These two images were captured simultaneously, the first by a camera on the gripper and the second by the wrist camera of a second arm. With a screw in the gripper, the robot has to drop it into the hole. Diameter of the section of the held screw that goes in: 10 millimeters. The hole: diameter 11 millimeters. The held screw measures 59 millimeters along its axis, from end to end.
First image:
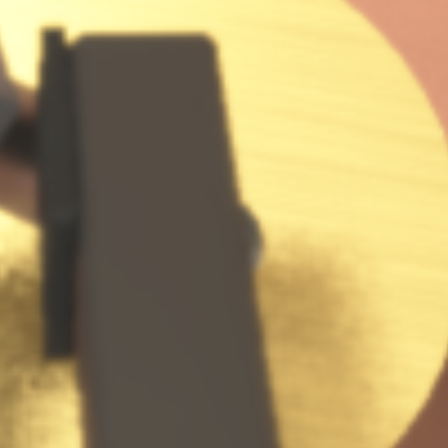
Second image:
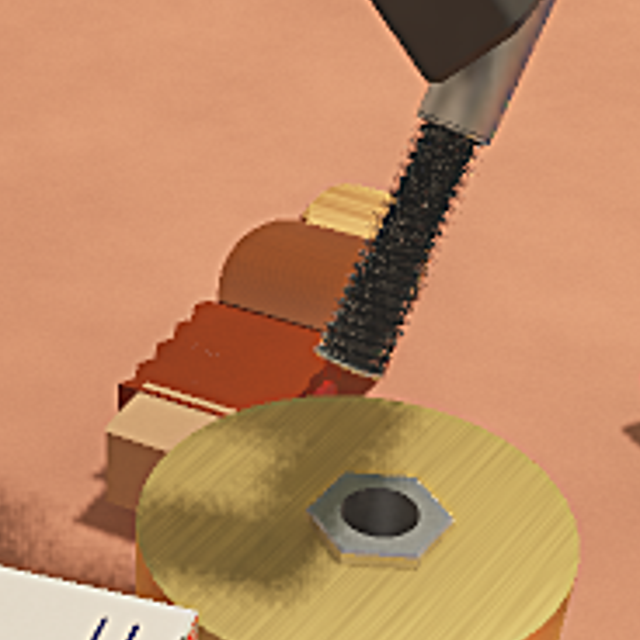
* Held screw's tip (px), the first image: (214, 247)
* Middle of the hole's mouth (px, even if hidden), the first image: (148, 204)
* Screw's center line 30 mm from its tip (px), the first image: (56, 169)
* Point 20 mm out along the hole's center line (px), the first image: (165, 187)
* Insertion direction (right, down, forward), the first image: [0.00, 0.20, 0.98]
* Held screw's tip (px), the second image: (348, 365)
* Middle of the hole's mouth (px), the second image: (380, 512)
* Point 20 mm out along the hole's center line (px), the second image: (397, 392)
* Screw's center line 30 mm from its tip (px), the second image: (451, 133)
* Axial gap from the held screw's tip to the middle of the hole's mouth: 24.9 mm
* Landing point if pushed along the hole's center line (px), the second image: (330, 516)
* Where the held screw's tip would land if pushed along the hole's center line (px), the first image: (188, 262)

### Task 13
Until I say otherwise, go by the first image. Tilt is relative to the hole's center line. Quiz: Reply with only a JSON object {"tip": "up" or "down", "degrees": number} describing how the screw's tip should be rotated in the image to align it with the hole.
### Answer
{"tip": "up", "degrees": 8.9}

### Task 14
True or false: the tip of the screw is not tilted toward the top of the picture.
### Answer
True

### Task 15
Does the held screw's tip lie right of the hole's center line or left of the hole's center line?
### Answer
Right

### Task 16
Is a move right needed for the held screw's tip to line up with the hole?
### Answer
No

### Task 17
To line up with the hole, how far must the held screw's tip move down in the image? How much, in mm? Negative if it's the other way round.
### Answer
-5.7
